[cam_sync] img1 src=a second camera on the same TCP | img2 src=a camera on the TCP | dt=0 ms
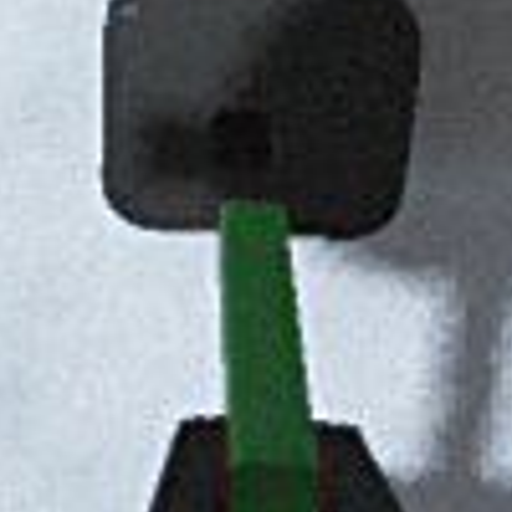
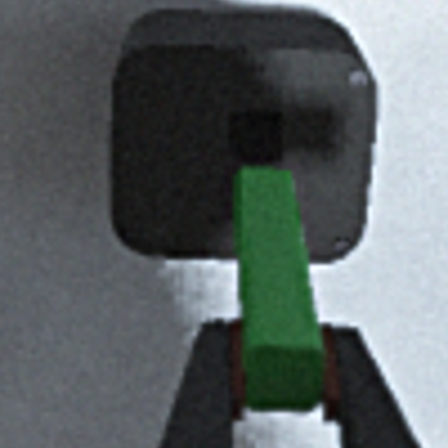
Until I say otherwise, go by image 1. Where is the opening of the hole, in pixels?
[243, 142]
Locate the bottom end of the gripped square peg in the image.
[251, 230]
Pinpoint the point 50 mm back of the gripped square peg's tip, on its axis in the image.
[265, 405]
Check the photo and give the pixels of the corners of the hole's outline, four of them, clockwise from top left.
[212, 111], [278, 114], [273, 172], [209, 169]
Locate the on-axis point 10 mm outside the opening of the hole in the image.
[245, 164]
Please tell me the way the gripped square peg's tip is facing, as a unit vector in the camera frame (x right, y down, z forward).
[0.07, -0.56, 0.83]
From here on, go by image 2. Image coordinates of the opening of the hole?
[255, 136]
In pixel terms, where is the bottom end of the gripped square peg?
[262, 194]
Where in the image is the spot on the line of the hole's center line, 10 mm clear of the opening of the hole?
[257, 151]
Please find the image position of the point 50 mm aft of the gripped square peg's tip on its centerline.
[276, 315]
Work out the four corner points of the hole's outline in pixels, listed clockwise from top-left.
[229, 108], [284, 111], [281, 163], [226, 161]
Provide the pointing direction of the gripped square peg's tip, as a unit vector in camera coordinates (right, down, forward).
[0.08, -0.43, 0.90]
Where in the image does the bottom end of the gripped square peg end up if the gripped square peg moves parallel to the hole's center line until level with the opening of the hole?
[255, 136]
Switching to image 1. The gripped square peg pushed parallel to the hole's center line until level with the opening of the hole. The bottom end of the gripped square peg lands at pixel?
[243, 142]
